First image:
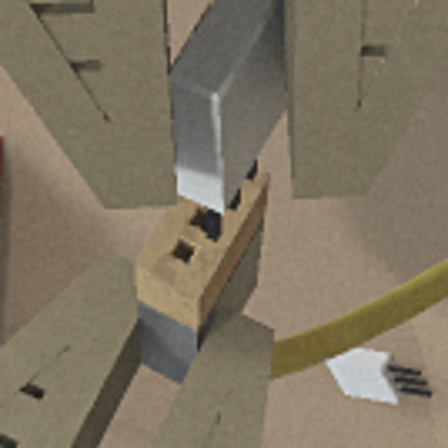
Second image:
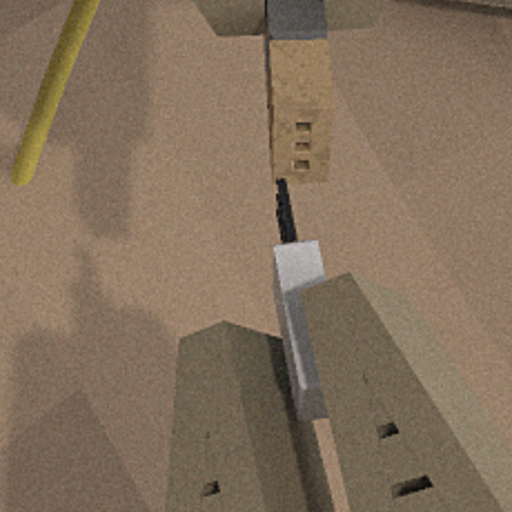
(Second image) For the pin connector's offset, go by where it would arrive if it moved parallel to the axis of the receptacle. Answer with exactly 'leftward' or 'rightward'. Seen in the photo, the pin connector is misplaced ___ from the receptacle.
leftward
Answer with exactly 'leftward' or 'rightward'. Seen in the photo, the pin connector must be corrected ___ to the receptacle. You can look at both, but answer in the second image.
rightward
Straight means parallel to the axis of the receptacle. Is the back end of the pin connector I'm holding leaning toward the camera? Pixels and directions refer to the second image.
No.
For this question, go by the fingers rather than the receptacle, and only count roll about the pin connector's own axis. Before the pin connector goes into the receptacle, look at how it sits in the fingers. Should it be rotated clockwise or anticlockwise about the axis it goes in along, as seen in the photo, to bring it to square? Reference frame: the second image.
It should be rotated anticlockwise.
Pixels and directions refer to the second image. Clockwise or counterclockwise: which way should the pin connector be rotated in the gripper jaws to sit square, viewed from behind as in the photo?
Counterclockwise
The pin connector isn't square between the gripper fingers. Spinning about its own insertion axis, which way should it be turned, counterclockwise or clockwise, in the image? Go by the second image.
counterclockwise
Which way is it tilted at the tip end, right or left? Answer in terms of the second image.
left
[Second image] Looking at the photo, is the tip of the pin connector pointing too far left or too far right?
It's pointing too far left.
